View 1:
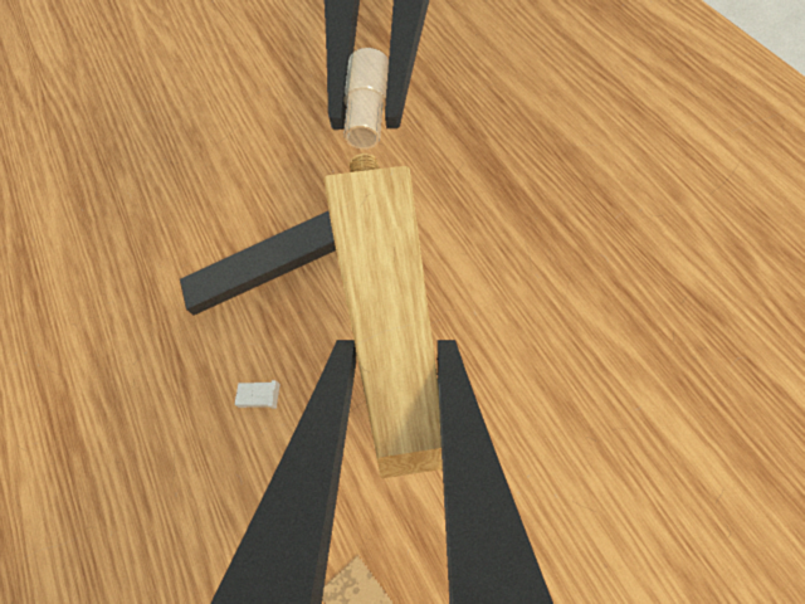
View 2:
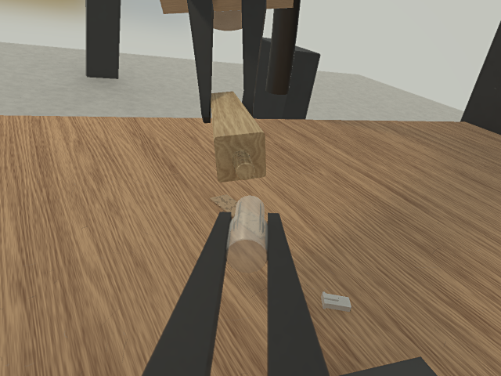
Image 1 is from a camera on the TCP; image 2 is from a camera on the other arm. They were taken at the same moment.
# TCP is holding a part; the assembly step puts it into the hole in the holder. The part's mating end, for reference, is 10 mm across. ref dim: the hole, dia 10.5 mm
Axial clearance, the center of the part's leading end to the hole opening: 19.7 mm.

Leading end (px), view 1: (363, 163)
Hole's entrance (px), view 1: (361, 137)
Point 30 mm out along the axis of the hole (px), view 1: (355, 204)
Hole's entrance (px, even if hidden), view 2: (250, 207)
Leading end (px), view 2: (245, 172)
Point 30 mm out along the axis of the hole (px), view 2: (252, 179)
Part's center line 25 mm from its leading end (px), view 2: (238, 150)
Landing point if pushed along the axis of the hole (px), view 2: (243, 190)
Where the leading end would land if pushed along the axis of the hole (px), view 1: (367, 119)
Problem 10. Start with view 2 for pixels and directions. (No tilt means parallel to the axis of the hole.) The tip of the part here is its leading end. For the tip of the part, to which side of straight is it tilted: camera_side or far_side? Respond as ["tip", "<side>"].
["tip", "far_side"]
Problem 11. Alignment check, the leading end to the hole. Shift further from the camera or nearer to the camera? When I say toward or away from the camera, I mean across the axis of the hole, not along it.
Further
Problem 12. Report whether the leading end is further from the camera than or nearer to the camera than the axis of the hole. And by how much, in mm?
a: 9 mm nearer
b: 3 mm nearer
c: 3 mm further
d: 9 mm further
a
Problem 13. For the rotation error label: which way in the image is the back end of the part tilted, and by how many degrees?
Left, 12°
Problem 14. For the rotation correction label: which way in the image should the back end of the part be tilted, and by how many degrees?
Right, 12°
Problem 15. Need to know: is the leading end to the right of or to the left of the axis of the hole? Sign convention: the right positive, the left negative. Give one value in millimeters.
-4
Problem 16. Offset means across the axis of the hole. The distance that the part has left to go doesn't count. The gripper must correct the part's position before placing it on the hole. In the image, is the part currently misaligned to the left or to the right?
To the left
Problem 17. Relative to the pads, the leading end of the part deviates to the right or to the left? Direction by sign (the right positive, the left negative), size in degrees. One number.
9
